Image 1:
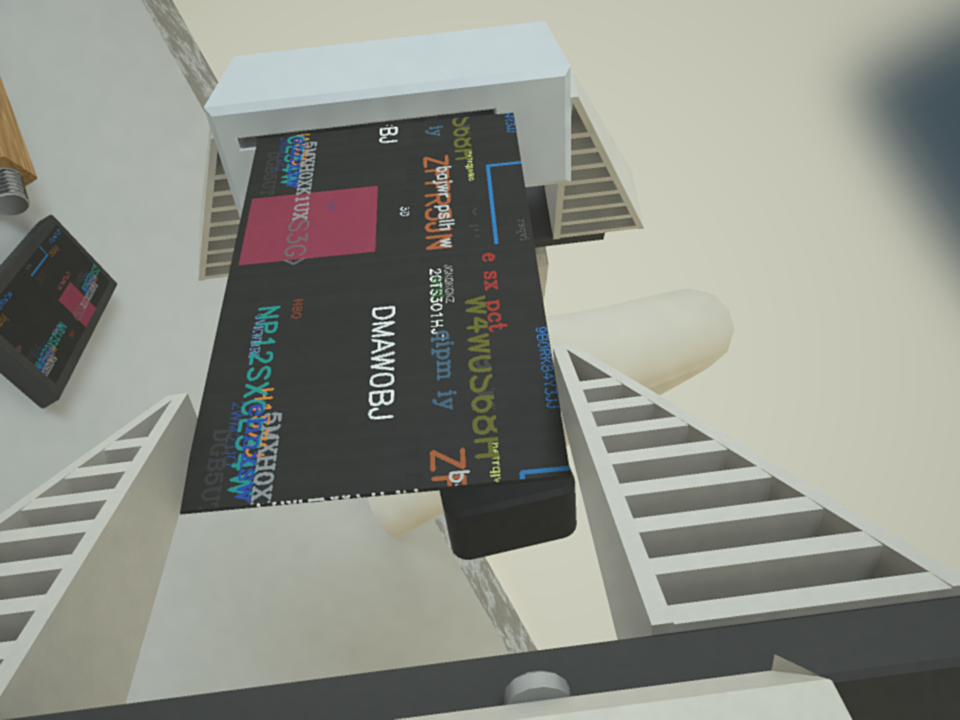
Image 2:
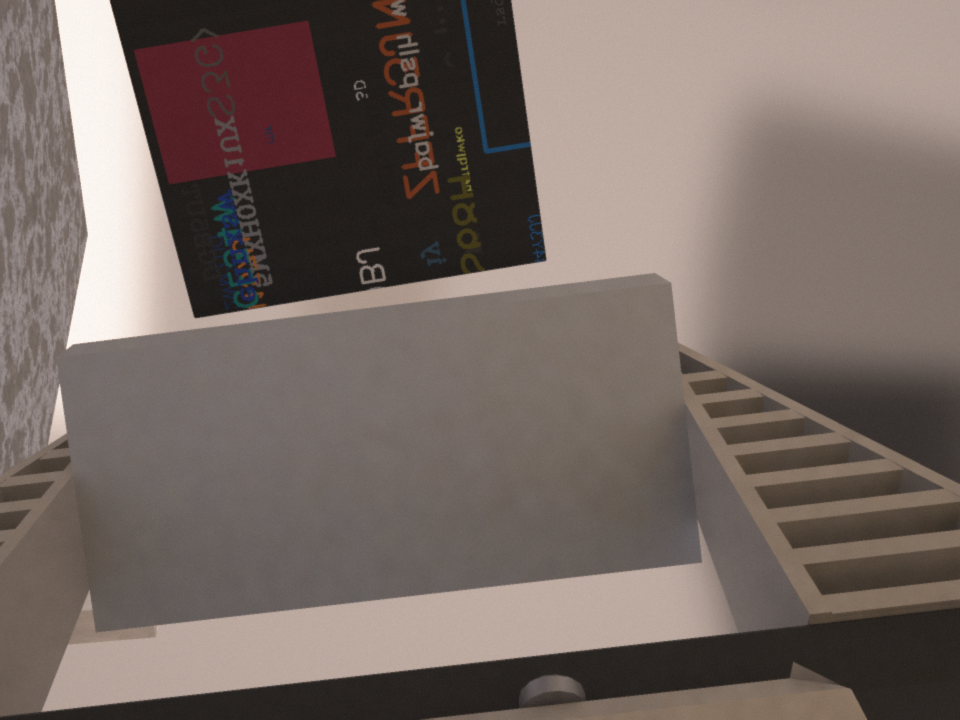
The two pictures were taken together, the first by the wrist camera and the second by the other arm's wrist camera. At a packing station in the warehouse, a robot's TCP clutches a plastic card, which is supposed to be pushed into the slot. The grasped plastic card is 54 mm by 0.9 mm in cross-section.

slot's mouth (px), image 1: (367, 129)
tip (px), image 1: (385, 127)
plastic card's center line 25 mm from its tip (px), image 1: (382, 204)
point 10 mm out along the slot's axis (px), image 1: (365, 148)
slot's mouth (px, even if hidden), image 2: (344, 316)
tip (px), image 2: (370, 289)
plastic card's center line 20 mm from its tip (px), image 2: (343, 154)
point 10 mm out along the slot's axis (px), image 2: (335, 250)
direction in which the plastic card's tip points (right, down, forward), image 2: [0.16, 0.95, 0.26]
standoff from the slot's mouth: 4 mm
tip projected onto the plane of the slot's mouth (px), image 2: (373, 313)
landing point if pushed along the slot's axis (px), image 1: (385, 120)
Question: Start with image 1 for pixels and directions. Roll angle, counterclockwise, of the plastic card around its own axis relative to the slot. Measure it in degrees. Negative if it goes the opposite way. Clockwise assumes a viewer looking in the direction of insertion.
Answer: 1
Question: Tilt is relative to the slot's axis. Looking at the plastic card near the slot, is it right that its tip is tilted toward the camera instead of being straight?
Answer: Yes
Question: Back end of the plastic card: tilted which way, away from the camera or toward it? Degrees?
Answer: Away from the camera, 13°
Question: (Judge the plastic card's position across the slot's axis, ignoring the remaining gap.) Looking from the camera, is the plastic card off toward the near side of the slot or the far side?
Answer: Near side
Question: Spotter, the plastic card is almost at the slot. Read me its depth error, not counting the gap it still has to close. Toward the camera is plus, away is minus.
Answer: +2 mm
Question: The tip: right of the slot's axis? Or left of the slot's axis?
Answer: right
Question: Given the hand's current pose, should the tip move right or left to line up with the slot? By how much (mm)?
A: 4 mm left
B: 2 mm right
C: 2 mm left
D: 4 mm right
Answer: A
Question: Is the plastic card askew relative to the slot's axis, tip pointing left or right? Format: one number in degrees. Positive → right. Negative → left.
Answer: -1
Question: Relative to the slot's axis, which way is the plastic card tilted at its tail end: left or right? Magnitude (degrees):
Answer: 1 degree right
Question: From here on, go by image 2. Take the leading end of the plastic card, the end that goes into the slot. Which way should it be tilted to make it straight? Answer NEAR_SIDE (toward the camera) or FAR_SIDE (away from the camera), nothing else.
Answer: NEAR_SIDE
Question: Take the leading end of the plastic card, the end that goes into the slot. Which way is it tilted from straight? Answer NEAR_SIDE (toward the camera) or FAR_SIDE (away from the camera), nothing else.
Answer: FAR_SIDE
